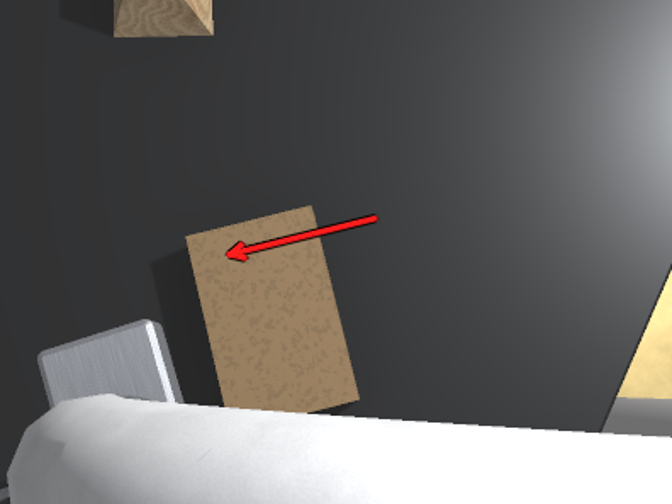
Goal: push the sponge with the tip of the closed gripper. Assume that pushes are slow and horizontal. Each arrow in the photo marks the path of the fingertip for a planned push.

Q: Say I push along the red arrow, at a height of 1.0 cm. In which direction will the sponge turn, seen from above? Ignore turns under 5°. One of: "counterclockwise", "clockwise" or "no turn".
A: counterclockwise
